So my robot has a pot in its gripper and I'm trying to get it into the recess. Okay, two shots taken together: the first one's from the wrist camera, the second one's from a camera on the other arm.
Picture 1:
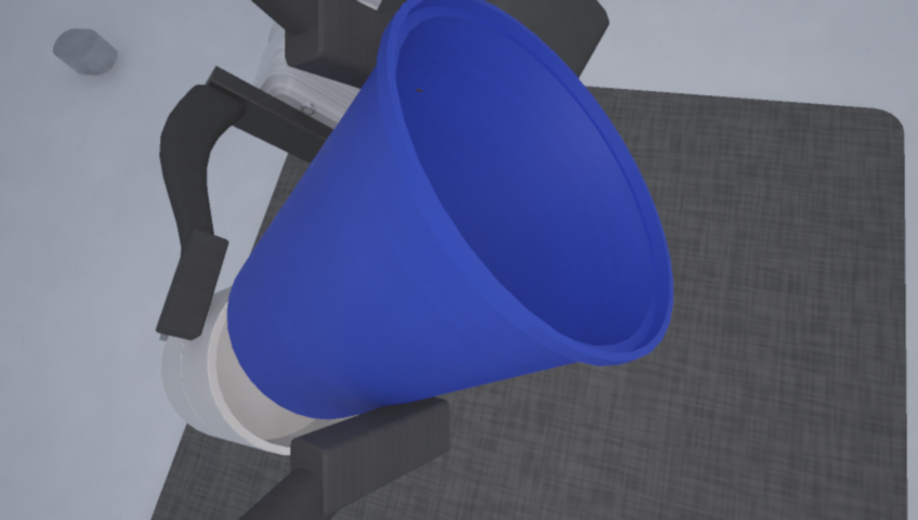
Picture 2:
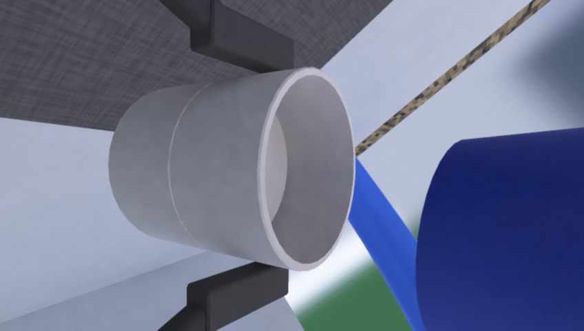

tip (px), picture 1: (324, 322)
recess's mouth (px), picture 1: (308, 355)
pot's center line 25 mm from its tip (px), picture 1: (389, 277)
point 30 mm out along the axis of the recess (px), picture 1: (363, 350)
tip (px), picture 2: (463, 240)
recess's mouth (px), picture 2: (319, 169)
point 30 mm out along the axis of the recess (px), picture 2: (443, 174)
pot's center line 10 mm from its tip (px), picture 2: (521, 251)
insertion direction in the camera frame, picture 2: [-0.85, -0.04, 0.53]
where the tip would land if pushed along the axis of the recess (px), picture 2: (313, 220)
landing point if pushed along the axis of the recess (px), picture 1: (266, 334)

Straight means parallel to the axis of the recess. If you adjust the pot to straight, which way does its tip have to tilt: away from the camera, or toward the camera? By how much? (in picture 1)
Away from the camera, 5 degrees

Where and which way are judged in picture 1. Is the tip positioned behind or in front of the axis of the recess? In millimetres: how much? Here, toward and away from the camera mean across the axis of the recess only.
11.2 mm in front

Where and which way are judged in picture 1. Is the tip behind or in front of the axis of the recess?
in front

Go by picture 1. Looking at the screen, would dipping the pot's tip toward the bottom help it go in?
No

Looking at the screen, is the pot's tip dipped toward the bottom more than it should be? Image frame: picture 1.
Yes
